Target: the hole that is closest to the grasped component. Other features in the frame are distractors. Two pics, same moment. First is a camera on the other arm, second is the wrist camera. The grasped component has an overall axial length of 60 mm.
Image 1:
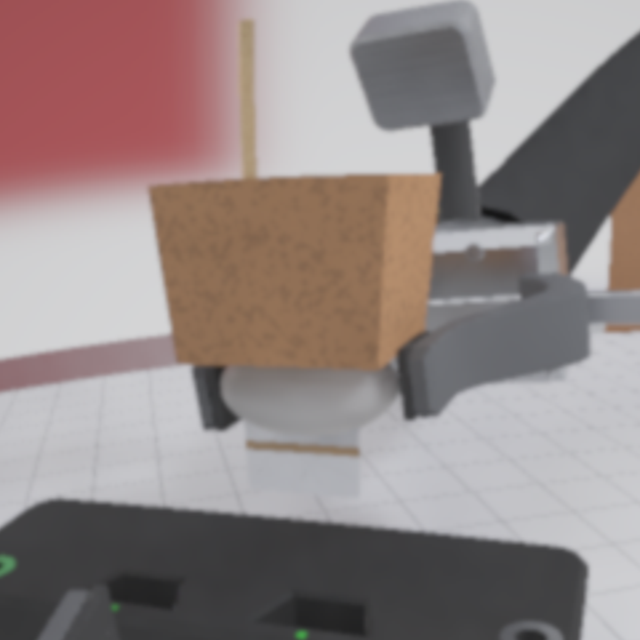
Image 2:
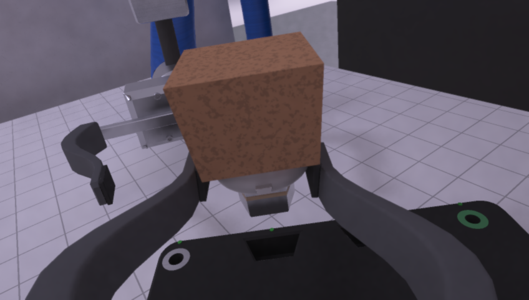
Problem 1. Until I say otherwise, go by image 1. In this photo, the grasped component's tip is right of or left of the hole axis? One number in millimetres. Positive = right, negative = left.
0.5
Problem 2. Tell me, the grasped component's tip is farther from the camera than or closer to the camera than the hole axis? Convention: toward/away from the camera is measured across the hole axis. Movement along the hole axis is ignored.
Farther
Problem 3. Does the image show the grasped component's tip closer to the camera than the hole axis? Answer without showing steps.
No
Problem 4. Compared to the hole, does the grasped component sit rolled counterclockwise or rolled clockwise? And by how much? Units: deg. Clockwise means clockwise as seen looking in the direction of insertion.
1° counterclockwise
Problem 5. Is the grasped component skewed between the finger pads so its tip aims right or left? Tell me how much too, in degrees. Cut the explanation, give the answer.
7° left
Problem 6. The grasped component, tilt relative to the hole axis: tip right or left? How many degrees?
1° left
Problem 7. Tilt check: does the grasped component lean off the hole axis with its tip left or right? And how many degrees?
1° left
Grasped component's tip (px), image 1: (313, 484)
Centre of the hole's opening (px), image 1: (318, 611)
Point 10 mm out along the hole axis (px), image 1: (315, 568)
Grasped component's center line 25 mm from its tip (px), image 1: (308, 361)
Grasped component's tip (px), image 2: (268, 205)
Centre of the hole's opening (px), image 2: (273, 245)
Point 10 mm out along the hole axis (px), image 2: (270, 229)
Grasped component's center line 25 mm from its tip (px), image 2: (259, 153)
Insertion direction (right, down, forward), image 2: [0.13, 0.85, 0.50]
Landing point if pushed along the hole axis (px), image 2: (276, 252)
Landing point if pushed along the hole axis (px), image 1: (320, 601)
